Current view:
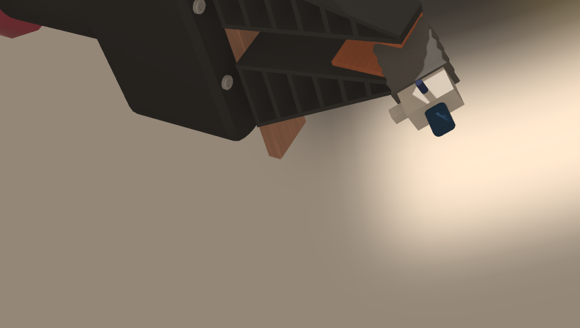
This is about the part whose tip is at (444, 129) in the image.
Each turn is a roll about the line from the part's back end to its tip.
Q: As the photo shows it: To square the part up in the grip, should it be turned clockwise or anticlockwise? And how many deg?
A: 18.5 deg clockwise
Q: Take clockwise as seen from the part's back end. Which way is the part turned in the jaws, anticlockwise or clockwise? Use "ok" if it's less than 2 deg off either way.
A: clockwise
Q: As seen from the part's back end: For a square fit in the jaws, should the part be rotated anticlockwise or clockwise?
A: anticlockwise
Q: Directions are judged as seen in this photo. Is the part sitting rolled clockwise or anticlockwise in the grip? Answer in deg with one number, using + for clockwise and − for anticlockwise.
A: -18.5
